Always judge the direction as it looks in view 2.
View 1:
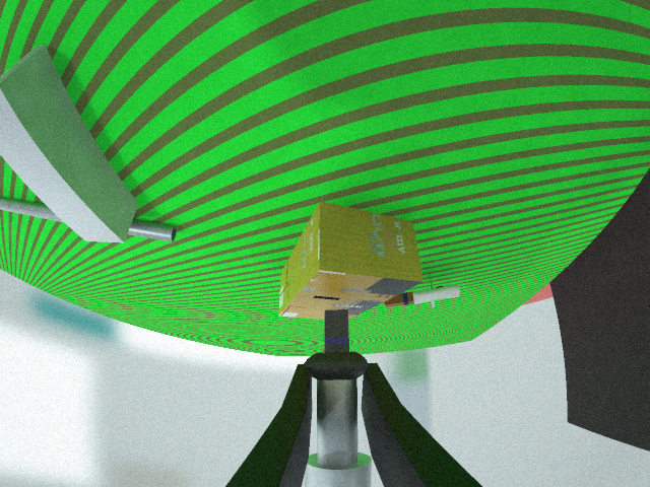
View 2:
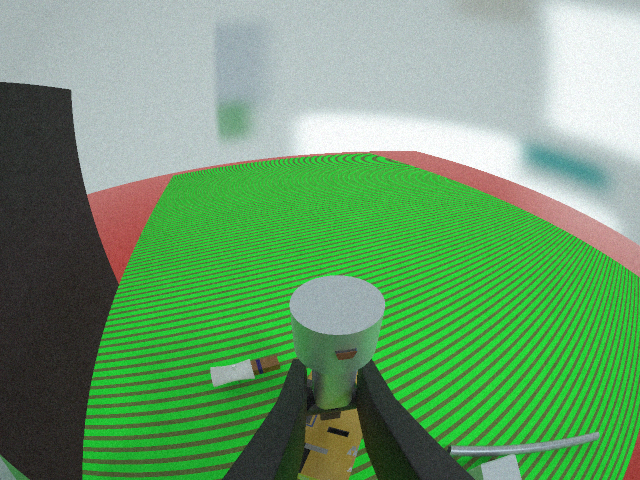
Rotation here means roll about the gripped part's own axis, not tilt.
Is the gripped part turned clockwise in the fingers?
No
